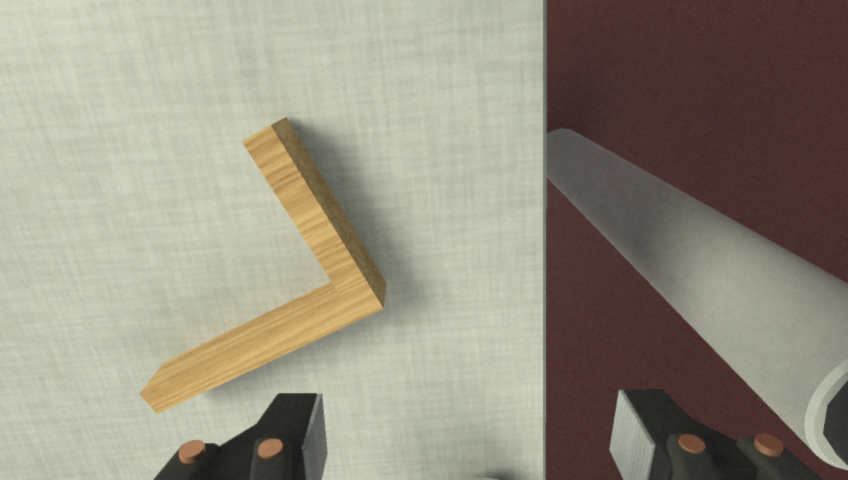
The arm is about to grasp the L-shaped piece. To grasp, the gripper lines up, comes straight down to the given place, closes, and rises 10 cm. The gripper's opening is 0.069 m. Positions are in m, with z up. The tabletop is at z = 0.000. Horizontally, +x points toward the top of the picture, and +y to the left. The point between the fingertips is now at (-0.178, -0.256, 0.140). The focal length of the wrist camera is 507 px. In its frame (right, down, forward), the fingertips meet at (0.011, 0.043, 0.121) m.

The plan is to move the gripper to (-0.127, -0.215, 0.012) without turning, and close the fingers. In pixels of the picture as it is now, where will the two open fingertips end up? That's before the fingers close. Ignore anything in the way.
(271, 126) and (429, 125)

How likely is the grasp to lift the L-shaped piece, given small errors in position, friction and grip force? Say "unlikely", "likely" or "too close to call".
unlikely
